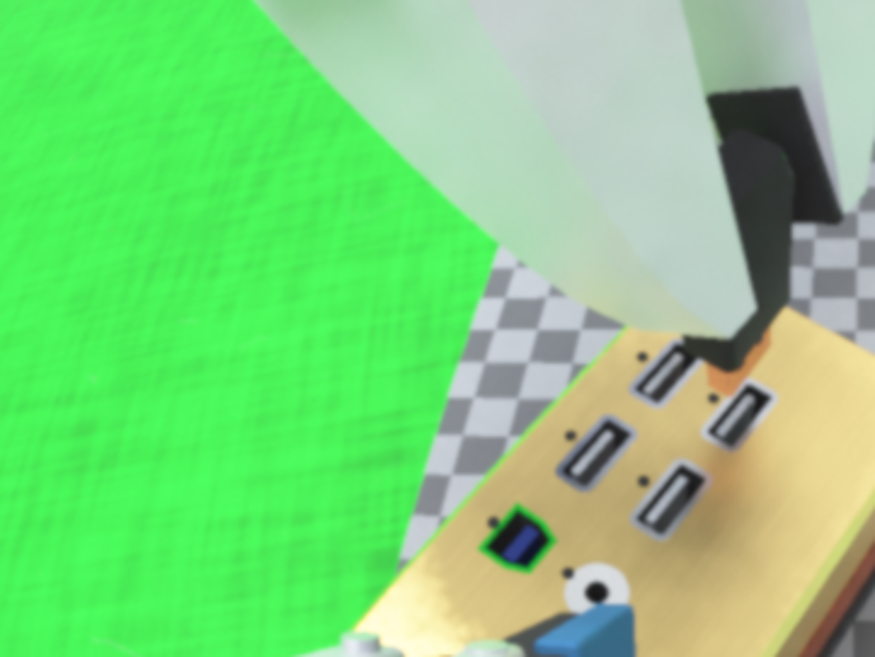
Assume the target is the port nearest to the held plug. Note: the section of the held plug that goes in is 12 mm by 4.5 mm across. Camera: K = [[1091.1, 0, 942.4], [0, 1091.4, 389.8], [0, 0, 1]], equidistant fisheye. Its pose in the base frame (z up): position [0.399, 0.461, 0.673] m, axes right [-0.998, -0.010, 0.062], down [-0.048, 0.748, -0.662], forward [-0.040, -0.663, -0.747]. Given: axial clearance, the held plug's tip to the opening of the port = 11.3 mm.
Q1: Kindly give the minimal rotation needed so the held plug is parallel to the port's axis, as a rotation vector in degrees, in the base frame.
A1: [6, -5, 1]
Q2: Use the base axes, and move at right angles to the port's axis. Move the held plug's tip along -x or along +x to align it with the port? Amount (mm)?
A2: 0.9 mm -x
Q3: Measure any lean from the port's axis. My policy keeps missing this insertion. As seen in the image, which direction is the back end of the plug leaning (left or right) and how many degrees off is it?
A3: Left, 5 degrees
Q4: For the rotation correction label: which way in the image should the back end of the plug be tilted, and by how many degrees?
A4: Right, 5°
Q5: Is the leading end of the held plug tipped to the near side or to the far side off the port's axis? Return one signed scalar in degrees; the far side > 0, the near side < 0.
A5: 6
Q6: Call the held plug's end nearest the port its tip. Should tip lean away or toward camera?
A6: toward
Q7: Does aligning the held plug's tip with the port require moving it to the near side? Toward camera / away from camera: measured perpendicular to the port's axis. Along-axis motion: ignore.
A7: Yes
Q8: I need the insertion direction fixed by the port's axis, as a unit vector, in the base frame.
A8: [0.15, -0.07, -0.99]
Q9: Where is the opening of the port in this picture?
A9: (740,414)
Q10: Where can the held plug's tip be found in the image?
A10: (740,365)
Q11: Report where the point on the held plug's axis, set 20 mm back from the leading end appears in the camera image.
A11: (736,291)
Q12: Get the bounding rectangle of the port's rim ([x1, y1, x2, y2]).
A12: [705, 382, 773, 448]
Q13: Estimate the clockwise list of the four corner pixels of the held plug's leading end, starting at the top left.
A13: (748,332), (772,344), (731,399), (707,386)
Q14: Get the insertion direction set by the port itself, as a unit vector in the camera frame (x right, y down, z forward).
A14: [-0.21, 0.59, 0.78]
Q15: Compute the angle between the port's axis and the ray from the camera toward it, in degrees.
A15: 35
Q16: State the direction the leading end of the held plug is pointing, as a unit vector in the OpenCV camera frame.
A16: [-0.13, 0.51, 0.85]
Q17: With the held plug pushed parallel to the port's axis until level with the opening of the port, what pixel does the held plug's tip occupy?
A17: (735,406)
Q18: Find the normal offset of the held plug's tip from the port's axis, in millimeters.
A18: 1.8
